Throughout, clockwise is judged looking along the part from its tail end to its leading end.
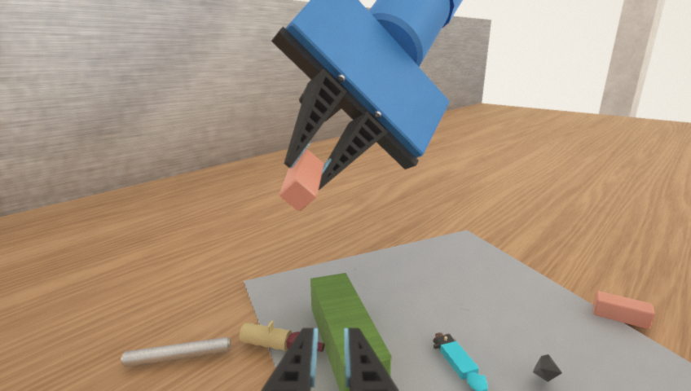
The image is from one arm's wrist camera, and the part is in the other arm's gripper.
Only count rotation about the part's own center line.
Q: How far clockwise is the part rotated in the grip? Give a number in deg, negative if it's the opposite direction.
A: -1
